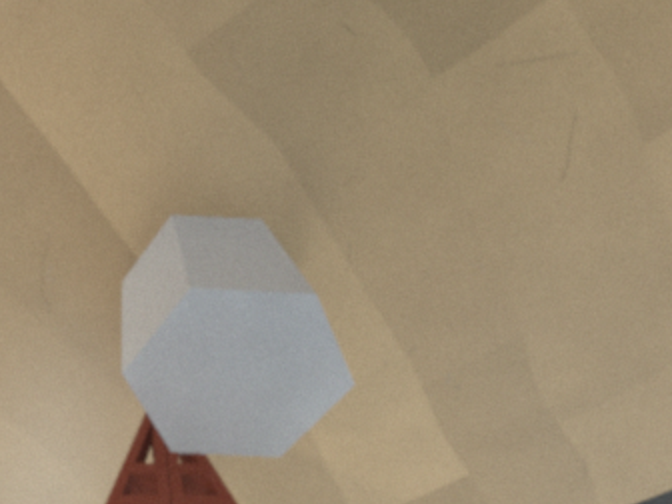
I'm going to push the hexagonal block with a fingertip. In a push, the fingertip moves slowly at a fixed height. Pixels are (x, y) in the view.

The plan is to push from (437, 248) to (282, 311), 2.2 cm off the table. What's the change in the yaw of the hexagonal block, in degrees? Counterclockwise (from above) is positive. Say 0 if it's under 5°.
0
